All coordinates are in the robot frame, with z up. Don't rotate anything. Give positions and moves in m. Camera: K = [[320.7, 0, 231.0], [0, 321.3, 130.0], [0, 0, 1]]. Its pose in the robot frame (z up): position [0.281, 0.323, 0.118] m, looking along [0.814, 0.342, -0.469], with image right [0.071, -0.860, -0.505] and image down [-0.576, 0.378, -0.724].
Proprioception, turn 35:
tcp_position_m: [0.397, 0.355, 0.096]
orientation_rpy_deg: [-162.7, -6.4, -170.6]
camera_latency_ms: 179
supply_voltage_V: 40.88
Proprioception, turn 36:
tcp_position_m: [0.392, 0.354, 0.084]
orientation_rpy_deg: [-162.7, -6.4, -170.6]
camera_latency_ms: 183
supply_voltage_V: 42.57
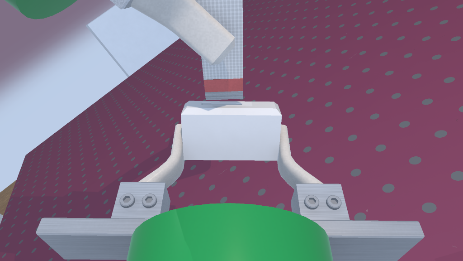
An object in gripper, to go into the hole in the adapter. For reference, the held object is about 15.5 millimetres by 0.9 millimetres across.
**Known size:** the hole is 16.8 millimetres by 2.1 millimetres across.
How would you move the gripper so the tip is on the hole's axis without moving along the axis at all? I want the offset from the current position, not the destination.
[0.001, 0.001, 0.000]

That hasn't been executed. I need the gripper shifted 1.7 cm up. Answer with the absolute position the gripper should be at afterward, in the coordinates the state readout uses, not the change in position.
[0.392, 0.354, 0.101]
